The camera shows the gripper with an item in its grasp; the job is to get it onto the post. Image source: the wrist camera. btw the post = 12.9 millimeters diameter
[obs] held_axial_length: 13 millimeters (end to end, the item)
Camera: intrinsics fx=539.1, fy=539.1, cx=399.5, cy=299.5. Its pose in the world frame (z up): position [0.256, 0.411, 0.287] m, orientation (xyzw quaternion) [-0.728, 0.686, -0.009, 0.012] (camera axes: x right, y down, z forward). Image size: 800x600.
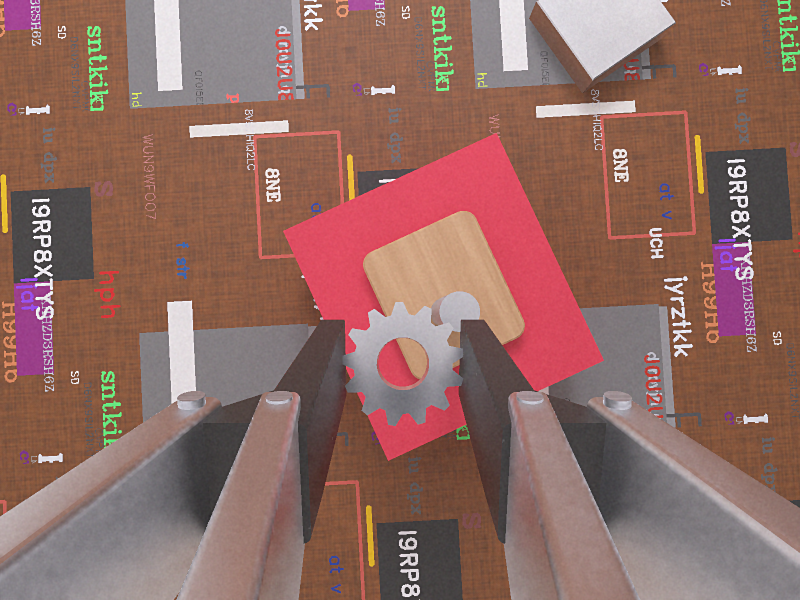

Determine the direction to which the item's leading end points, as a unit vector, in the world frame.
[-0.06, 0.00, -1.00]

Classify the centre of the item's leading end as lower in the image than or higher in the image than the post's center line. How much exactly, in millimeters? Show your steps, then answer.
Leading end at (402, 362), post at (459, 311)
Gap along the axis ≈ 10.9 mm
Pushed straight on, it lands at (402, 359)
Its miss has a component of 47.6 px down in the image
Scale that way ≈ 3.17 px/mm
Offset = 47.6 / 3.17 = 15.0 mm
Answer: 15.0 mm lower

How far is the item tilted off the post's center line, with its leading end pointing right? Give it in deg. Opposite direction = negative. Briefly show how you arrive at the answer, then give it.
Leading end at (402, 362)
10 mm back along its center line: (402, 363)
If it were straight, that would be at (402, 365)
The difference has a component of 0.1 px right
At about 3.61 px/mm, that's 0.1 / 3.61 = 0.0 mm
Its rear end leans asin(0.0 / 10) = 0° that way
Answer: 0

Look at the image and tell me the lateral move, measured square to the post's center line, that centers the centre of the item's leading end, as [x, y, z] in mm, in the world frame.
[16.1, -17.2, 0.0]

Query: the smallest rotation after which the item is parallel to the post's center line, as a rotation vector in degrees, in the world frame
[0, -3, 0]

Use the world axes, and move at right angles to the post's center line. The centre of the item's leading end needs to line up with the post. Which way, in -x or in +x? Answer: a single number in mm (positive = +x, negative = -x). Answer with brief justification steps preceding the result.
Move right ≈ 18.1 mm, along [0.06, -1.00, 0.00]
Move down in the image ≈ -15.0 mm, along [-1.00, -0.06, 0.00]
x: 18.1 × 0.06 + -15.0 × -1.0 = 16.1 mm
Answer: +16.1

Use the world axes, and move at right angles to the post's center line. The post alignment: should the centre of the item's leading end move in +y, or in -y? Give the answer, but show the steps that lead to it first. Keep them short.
Move right ≈ 18.1 mm, along [0.06, -1.00, 0.00]
Move down in the image ≈ -15.0 mm, along [-1.00, -0.06, 0.00]
y: 18.1 × -1.0 + -15.0 × -0.06 = -17.2 mm
Answer: -y

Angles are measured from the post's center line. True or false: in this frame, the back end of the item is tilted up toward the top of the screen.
True

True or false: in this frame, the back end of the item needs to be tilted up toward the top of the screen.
False
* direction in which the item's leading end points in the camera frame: [0.00, 0.09, 1.00]
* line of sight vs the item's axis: 2°
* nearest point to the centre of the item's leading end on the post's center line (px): (463, 311)
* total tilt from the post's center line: 3°
